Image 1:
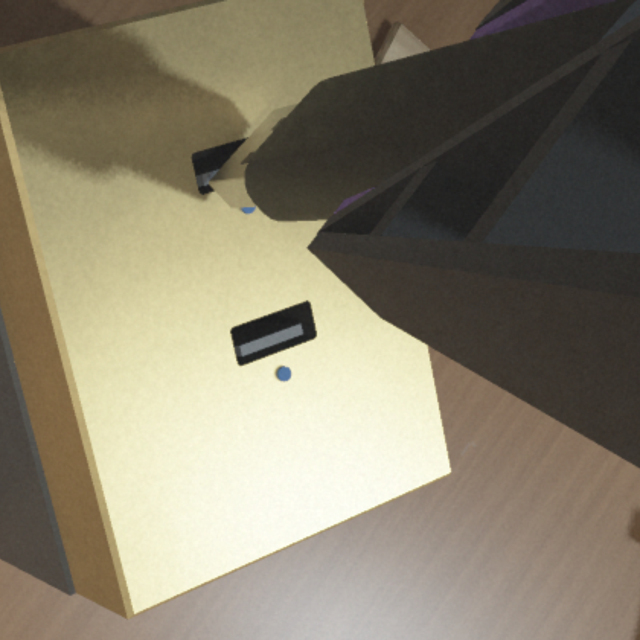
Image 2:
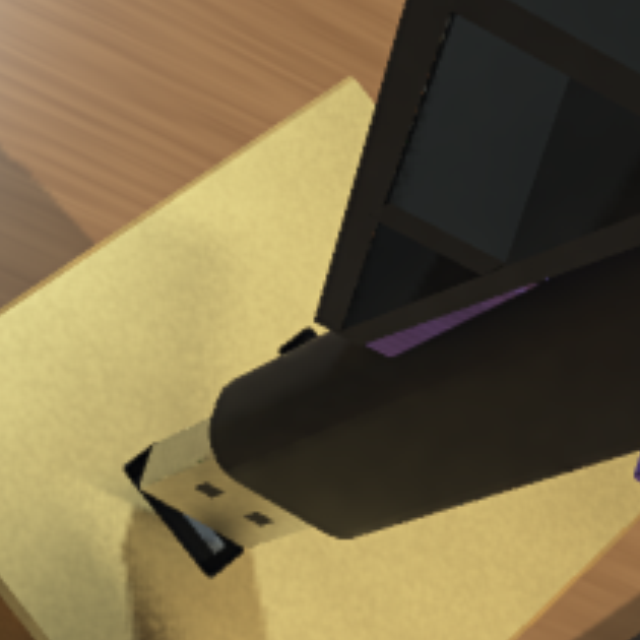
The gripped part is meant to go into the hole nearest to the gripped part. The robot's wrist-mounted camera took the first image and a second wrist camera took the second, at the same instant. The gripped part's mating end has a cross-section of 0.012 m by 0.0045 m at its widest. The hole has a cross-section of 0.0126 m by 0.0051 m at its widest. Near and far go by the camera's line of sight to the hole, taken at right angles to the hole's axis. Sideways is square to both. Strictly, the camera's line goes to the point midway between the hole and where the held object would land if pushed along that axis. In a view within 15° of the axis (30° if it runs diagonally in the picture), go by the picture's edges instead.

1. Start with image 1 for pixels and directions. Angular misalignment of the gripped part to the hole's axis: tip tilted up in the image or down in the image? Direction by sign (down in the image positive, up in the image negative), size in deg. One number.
-1

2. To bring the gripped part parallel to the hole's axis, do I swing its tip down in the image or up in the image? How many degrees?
Down, 1°

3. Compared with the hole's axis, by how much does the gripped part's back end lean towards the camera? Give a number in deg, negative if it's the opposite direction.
10

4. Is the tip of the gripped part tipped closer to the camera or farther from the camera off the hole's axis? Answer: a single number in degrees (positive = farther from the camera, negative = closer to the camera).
10

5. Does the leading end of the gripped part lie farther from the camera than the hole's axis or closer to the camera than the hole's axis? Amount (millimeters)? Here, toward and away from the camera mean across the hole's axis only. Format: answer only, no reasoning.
0.0 mm

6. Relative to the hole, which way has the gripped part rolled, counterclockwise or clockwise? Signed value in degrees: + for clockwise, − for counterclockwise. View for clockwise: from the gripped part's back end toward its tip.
-31

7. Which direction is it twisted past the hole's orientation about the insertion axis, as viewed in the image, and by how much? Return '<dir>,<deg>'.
counterclockwise,31
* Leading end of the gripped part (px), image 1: (252, 159)
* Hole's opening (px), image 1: (237, 162)
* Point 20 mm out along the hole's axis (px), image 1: (355, 137)
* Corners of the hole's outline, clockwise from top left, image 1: (190, 153), (274, 129), (283, 170), (199, 195)
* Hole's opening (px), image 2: (184, 509)
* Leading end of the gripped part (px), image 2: (200, 497)
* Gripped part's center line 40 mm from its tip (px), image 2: (593, 340)
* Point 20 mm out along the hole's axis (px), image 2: (312, 412)
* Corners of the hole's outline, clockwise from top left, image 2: (120, 467), (158, 438), (246, 550), (209, 581)
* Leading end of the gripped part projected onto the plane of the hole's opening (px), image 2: (184, 509)
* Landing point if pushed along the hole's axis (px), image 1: (237, 162)
